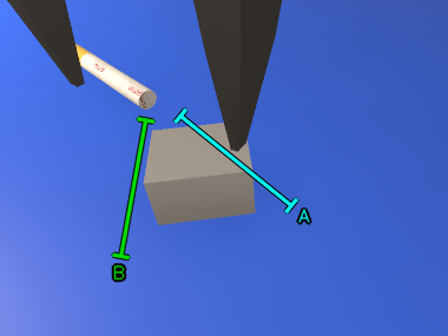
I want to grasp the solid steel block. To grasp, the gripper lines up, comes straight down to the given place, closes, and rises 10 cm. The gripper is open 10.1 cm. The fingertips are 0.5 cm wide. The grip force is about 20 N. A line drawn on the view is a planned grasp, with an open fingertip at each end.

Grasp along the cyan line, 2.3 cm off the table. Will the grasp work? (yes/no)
no
